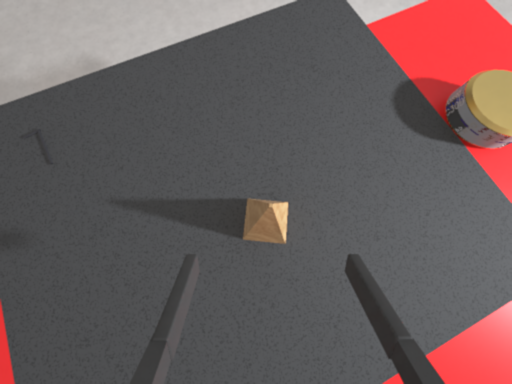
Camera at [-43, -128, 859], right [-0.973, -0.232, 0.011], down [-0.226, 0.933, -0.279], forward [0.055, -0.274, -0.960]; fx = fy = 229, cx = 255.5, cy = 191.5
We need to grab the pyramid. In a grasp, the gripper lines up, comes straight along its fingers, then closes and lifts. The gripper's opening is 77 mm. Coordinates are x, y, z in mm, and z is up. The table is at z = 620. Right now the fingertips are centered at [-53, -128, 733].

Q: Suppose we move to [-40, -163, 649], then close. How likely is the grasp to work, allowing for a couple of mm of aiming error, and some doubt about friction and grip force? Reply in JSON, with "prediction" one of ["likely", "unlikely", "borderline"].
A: {"prediction": "likely"}

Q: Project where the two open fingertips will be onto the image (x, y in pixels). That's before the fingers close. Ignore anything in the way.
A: [217, 219] and [300, 219]

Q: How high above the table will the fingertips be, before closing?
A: 29 mm

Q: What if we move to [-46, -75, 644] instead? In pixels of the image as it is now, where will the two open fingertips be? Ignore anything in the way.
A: [196, 324] and [288, 323]

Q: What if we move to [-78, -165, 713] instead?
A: [259, 213] and [378, 213]

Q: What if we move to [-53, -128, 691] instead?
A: [212, 261] and [322, 261]

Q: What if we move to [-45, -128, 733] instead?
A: [183, 259] and [330, 258]

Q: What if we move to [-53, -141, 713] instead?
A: [212, 241] and [335, 241]

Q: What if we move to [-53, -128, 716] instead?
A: [205, 262] and [334, 262]

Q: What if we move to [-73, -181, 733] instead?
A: [259, 178] and [391, 179]

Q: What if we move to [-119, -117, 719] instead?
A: [313, 312] and [451, 311]
